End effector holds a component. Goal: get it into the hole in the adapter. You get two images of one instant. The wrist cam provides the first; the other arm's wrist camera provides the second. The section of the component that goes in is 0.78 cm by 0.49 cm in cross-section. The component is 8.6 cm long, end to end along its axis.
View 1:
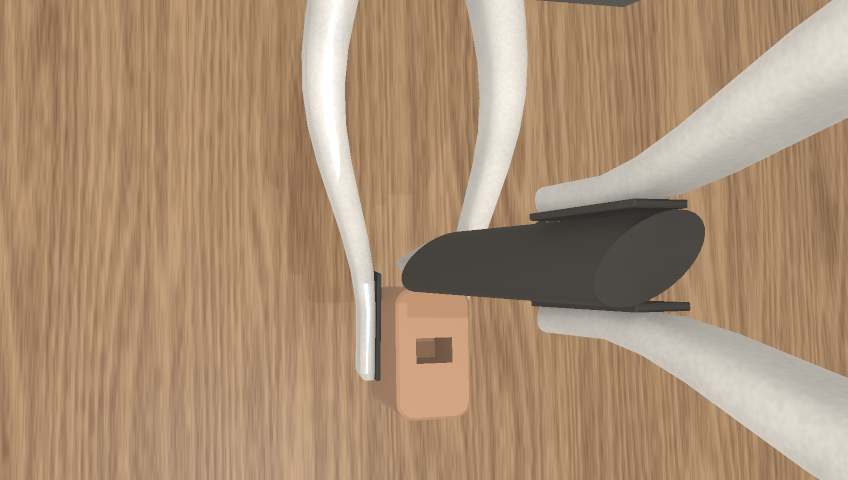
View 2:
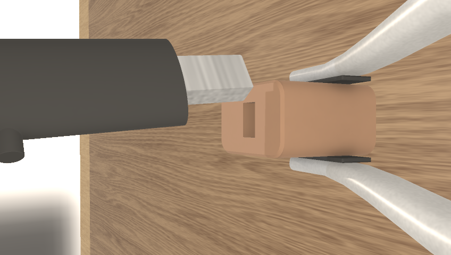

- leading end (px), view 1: [415, 262]
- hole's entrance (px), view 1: [434, 350]
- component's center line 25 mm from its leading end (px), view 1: [460, 261]
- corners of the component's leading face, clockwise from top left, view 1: [395, 261], [424, 243], [434, 262], [406, 280]
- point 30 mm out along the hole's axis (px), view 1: [476, 362]
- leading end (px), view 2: [243, 77]
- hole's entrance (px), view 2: [248, 119]
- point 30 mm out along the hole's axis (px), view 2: [132, 118]
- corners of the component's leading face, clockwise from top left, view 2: [241, 54], [254, 86], [244, 100], [232, 69]
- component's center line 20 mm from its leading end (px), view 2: [145, 82]
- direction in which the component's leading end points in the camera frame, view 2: [0.89, -0.09, 0.44]
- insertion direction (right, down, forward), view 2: [0.89, 0.00, 0.46]
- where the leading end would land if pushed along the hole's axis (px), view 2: [297, 80]
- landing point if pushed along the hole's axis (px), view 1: [400, 263]

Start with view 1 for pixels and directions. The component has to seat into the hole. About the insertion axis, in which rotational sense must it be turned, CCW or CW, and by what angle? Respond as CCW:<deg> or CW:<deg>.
CW:30

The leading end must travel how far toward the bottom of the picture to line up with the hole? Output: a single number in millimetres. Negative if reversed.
19.3

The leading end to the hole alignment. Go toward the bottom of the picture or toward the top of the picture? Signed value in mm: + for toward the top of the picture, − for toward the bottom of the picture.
-19.3

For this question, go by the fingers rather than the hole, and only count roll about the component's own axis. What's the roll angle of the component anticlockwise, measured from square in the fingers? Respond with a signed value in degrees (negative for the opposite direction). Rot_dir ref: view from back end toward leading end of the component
30

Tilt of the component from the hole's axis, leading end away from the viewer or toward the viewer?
toward

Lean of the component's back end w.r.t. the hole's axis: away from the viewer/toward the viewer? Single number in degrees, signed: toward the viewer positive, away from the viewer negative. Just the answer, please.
-5

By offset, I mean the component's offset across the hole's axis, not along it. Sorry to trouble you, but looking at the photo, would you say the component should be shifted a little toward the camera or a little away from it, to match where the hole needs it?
away

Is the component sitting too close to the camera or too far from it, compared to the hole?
Too close

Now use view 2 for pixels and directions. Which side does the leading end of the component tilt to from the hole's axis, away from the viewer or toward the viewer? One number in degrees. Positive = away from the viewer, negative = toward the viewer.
0
